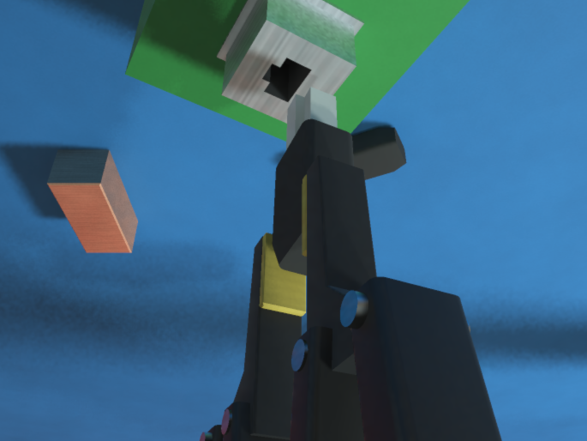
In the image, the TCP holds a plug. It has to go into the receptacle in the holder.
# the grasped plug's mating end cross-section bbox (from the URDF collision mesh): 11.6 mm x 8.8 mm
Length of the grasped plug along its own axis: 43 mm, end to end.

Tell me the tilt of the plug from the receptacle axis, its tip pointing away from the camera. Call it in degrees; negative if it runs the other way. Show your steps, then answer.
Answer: If it were straight, the plug would be seen about 42° from end-on
It's seen about 39° from end-on
Its back end leans 42 - 39 = 3° nearer to the camera, so its tip points further from the camera
=> +3
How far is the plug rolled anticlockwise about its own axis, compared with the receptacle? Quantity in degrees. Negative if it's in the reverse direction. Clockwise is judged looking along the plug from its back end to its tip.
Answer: +6
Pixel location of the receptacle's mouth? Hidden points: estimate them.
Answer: [287, 80]
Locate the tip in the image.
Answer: [312, 109]
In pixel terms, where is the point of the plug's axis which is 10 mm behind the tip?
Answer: [312, 137]
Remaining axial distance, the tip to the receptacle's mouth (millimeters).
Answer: 10.0 mm
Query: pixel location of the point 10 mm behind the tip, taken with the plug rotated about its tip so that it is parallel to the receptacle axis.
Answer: [312, 139]
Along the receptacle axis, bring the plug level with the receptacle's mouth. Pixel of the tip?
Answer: [312, 81]
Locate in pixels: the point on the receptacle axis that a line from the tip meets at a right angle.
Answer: [286, 108]
